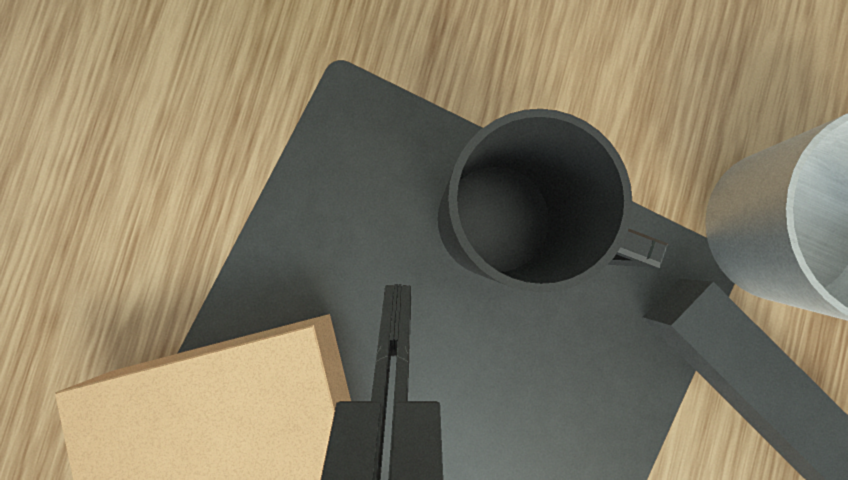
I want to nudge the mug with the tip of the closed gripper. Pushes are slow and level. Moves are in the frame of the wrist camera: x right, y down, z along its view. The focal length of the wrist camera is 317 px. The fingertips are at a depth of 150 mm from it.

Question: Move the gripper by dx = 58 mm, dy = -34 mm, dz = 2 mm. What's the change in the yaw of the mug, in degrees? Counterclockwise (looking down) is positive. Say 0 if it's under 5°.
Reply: 0
